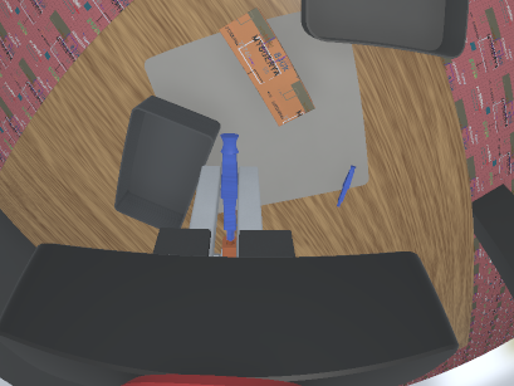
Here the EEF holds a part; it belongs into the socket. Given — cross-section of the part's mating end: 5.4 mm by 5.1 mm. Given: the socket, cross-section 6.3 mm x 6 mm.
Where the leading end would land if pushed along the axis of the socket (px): (230, 243)
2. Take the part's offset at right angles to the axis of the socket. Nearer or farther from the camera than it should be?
nearer
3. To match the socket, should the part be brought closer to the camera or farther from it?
Farther
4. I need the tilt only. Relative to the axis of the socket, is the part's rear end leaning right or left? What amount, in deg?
0°
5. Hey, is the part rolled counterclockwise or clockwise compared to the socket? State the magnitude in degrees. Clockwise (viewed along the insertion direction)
Unclear from this view: somewhere between 8° clockwise and 44° counterclockwise. I'd look again from closer, or from another side.
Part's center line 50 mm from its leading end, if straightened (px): (229, 177)
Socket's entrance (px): (230, 242)
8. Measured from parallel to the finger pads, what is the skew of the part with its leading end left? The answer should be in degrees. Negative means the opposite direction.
0
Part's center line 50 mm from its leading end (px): (229, 177)
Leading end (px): (230, 238)
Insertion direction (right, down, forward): [-0.04, 0.81, 0.58]
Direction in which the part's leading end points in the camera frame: [-0.04, 0.81, 0.58]
